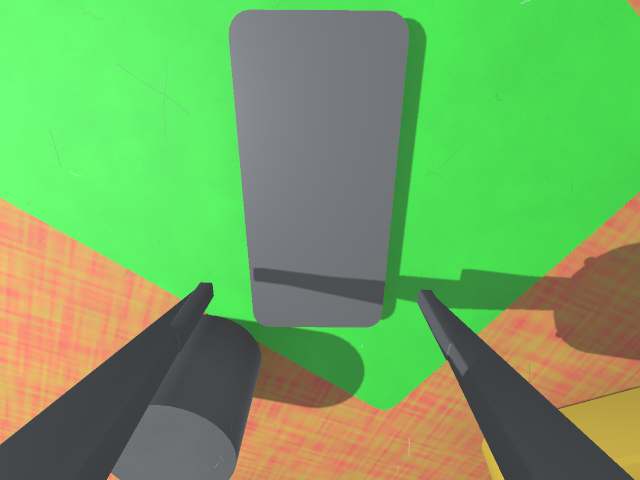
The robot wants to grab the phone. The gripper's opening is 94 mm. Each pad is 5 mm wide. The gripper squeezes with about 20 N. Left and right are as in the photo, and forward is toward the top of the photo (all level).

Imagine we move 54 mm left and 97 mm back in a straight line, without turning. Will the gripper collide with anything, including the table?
Yes
